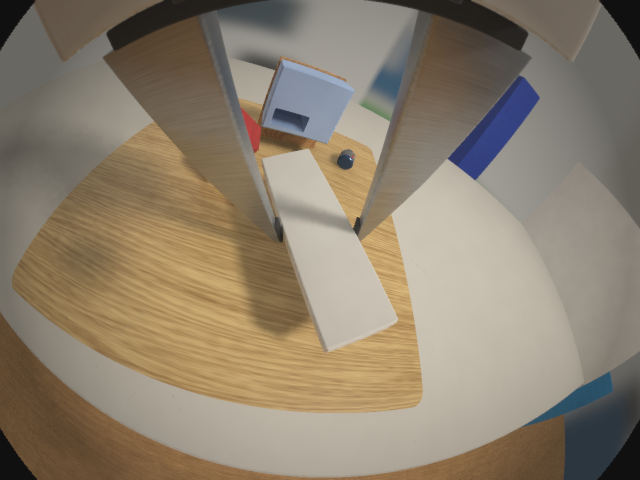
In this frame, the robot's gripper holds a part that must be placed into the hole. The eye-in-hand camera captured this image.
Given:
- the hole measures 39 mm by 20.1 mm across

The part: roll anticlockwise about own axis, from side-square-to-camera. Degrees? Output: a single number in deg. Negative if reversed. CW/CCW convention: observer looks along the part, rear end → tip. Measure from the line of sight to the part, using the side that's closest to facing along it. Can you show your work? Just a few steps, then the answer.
Across its tip, its midline runs from [264, 167] to [307, 157]
Square to the camera, that would run from [265, 170] to [306, 153]
So it's rolled about 14° clockwise
Answer: -14
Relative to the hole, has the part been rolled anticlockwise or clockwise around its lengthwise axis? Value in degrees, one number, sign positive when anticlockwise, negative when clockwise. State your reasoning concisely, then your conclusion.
Across its tip, its midline runs from [264, 167] to [307, 157]
Matched to the hole, that would run from [264, 159] to [305, 164]
So it's rolled about 23° anticlockwise
Answer: 23
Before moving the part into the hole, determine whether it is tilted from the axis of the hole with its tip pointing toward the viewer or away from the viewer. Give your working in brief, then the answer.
If it were straight, the part would be seen about 33° from end-on
It's seen about 39° from end-on
Its rear end leans 39 - 33 = 6° away from the viewer, so its tip points toward the viewer
Answer: toward
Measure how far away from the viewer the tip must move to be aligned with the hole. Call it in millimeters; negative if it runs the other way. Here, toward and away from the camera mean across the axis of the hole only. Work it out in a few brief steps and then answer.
Tip at [285, 162], hole at [289, 120]
Gap along the axis ≈ 83.5 mm
Pushed straight in, it lands at [282, 122]
Its miss has a component of 0.8 px away from the viewer
Scale that way ≈ 0.81 px/mm
Offset = 0.8 / 0.81 = 1.0 mm
Answer: -1.0
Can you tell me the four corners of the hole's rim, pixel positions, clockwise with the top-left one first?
[275, 107], [309, 117], [303, 132], [270, 123]
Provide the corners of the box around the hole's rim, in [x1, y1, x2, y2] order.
[270, 107, 309, 132]
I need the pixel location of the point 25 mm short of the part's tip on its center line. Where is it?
[294, 182]
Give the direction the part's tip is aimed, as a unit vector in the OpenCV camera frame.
[-0.34, -0.80, 0.50]
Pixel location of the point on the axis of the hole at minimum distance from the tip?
[295, 159]
